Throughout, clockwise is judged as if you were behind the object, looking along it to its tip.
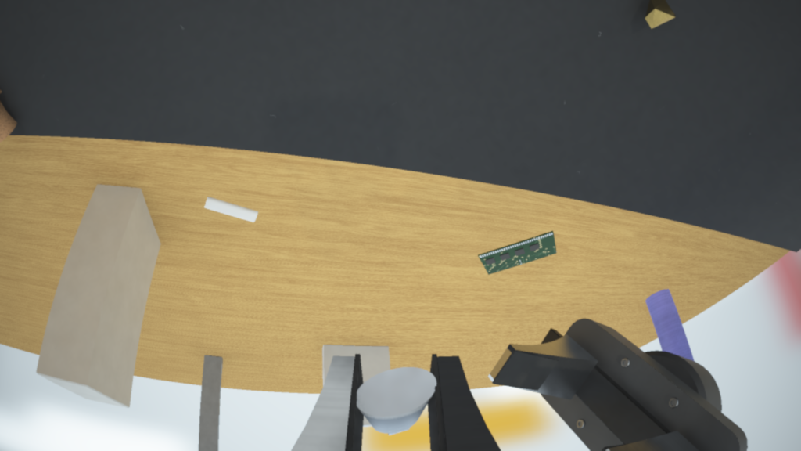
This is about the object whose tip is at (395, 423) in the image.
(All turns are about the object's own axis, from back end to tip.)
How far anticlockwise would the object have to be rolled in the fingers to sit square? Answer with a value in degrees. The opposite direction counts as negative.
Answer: -17

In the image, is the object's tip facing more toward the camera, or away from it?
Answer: away
